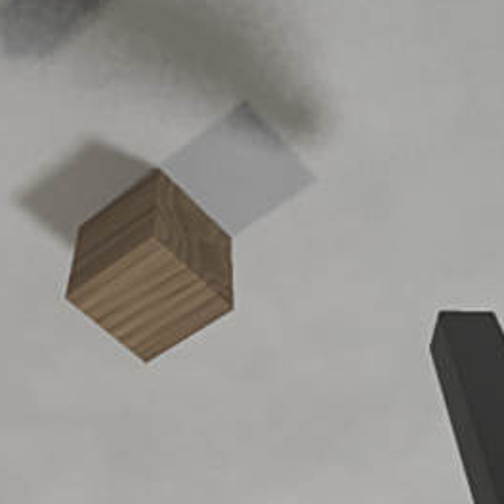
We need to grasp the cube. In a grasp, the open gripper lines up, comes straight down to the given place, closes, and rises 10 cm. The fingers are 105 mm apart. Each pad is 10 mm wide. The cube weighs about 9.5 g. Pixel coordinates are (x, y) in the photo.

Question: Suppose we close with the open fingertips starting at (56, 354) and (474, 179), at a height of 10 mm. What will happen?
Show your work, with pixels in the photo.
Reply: Way in: clear.
The fingers overlap it by 15 mm from their tips.
They meet a corner or a slope.
That's too steep for friction to hold.
Answer: It slips out as the fingers close.
